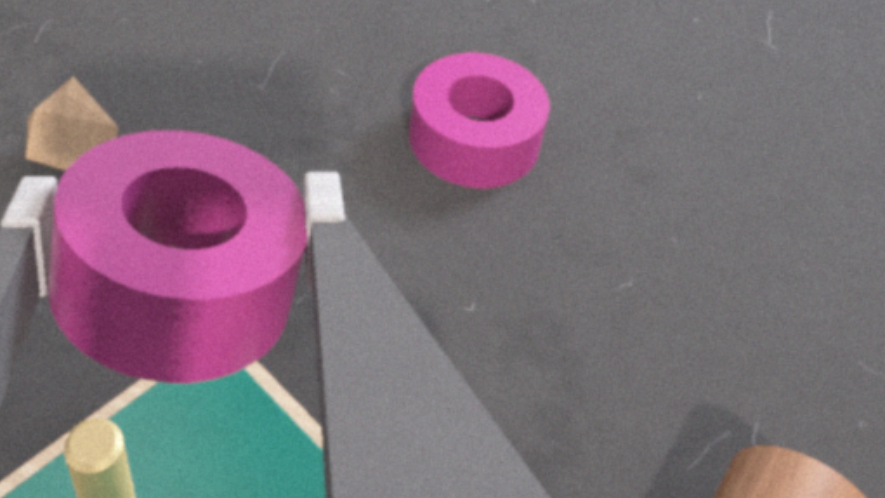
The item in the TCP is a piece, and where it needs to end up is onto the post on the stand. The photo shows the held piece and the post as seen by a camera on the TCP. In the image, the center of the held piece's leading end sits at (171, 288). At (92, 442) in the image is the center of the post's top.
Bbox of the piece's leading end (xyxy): [48, 209, 288, 384]
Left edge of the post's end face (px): (69, 448)
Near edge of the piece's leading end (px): (198, 383)
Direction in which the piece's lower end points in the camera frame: [-0.19, 0.84, 0.51]
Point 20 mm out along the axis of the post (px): (76, 380)
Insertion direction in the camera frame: [-0.01, 0.75, 0.67]
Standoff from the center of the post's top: 30 mm
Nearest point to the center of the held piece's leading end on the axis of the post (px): (67, 346)
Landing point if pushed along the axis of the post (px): (184, 386)

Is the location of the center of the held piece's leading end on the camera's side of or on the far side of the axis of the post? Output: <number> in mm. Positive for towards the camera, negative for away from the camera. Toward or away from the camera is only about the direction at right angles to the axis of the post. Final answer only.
-6

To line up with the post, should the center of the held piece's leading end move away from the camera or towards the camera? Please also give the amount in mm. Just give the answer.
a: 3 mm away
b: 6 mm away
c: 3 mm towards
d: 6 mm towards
d

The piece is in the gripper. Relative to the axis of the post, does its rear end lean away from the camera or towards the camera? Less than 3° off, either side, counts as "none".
Away
